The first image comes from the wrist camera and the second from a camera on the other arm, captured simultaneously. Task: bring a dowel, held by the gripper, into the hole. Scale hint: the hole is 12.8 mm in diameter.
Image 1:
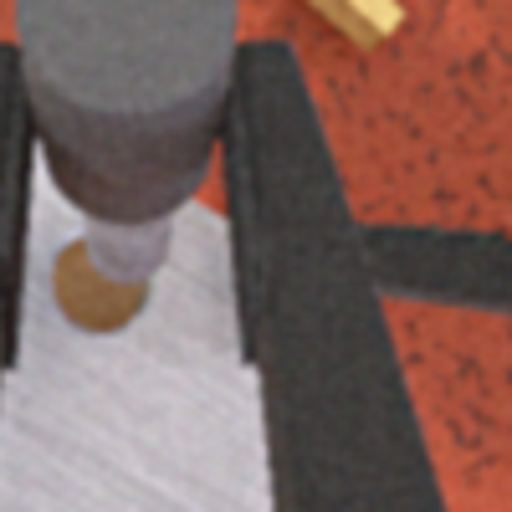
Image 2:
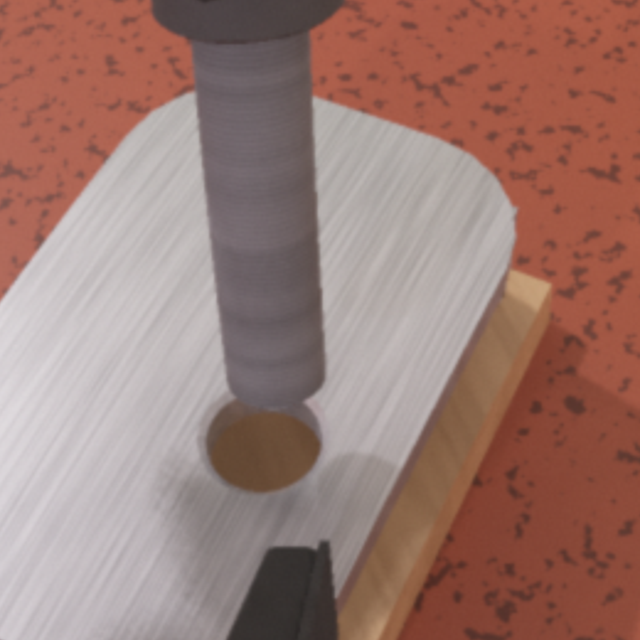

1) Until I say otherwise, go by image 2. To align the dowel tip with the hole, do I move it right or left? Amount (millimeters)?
Left, 2 mm
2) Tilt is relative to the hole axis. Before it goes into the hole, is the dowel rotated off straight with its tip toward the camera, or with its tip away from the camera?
It's rotated with its tip toward the camera.
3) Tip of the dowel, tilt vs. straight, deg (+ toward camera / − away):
17°
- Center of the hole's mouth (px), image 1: (103,279)
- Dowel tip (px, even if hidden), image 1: (129,242)
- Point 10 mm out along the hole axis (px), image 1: (127,261)
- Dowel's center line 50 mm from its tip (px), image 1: (127,110)
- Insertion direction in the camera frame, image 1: [-0.33, 0.39, 0.86]
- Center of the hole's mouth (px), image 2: (263,436)
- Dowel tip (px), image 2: (277,381)
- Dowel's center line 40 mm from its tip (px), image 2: (249,15)
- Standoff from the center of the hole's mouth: 11 mm
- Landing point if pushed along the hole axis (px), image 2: (283,435)
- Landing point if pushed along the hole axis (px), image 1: (104,261)
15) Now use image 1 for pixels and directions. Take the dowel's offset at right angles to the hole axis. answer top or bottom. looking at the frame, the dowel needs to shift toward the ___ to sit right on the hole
bottom
